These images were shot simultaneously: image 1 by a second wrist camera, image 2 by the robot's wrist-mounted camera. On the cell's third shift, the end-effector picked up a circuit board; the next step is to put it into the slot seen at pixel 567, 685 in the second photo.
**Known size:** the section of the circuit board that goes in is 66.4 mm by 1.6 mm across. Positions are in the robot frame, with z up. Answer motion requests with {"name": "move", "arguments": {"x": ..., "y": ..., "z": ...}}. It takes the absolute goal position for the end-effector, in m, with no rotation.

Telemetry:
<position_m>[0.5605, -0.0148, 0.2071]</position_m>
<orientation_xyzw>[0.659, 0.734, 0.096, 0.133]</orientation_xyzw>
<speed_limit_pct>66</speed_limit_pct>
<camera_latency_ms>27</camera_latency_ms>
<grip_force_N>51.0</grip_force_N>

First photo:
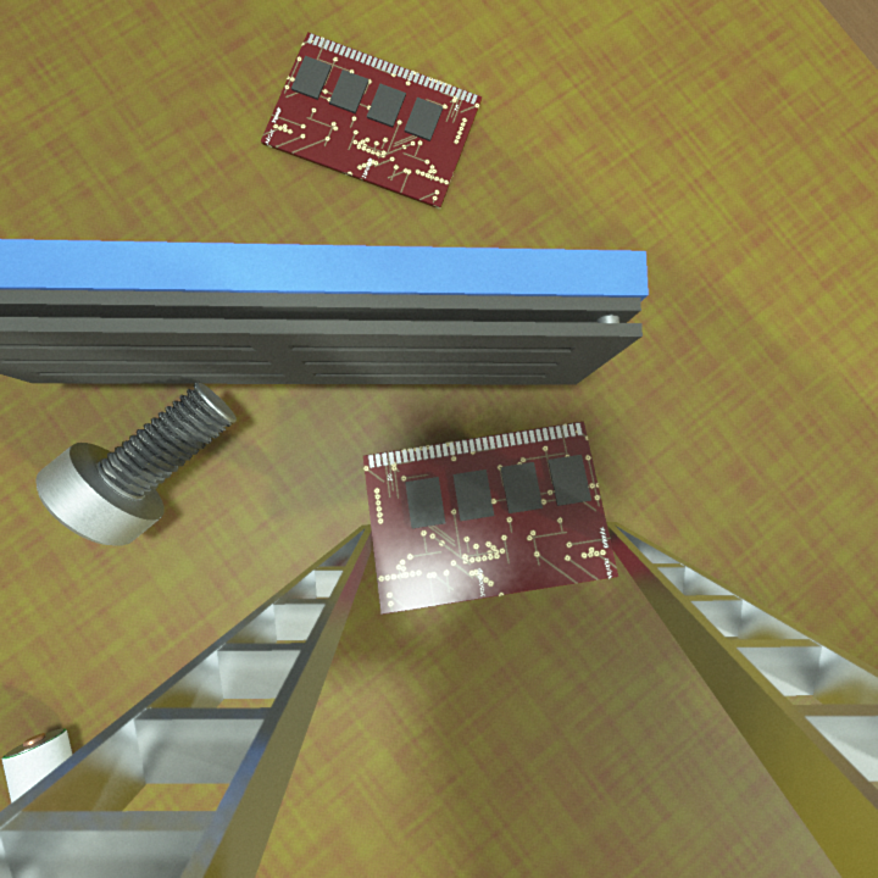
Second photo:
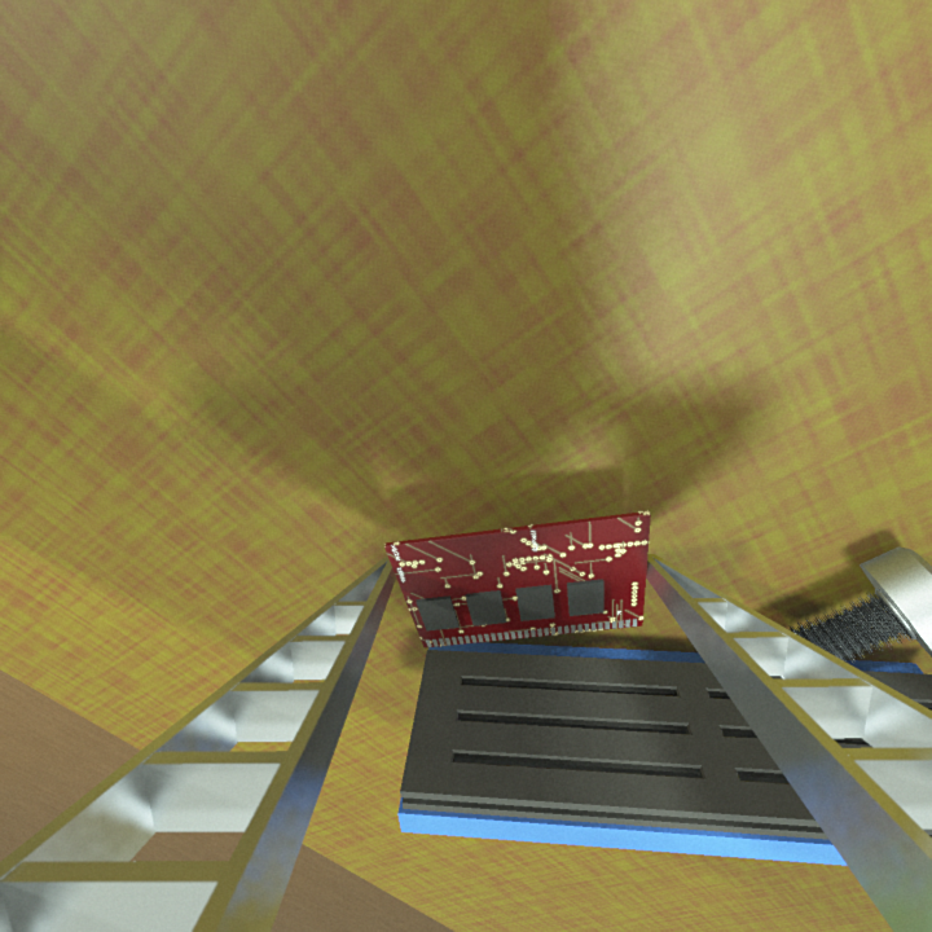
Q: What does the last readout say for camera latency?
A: 27 ms
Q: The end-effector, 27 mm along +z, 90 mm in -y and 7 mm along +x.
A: {"name": "move", "arguments": {"x": 0.5675, "y": -0.1048, "z": 0.2341}}
